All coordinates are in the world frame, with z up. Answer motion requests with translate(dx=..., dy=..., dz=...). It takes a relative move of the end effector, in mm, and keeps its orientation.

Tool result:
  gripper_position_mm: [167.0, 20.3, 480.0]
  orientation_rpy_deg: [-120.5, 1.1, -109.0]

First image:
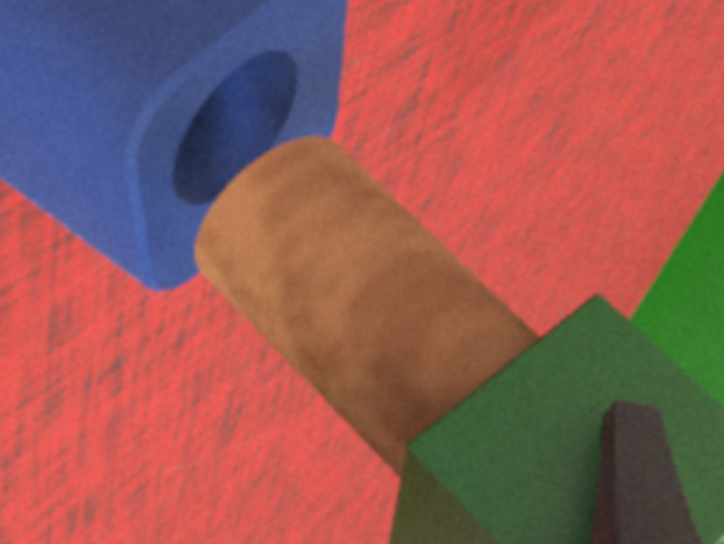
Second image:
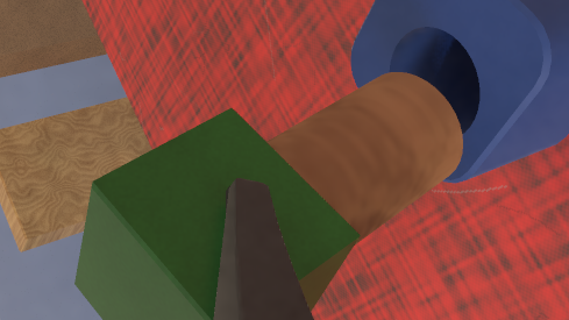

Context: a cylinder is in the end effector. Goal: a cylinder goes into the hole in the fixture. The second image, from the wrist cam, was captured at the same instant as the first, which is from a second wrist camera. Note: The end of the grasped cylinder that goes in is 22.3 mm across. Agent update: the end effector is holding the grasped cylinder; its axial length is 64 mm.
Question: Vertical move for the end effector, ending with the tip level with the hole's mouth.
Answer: translate(dx=0.0, dy=0.0, dz=-11.4)

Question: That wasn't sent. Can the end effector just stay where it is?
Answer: translate(dx=0.0, dy=0.0, dz=0.0)
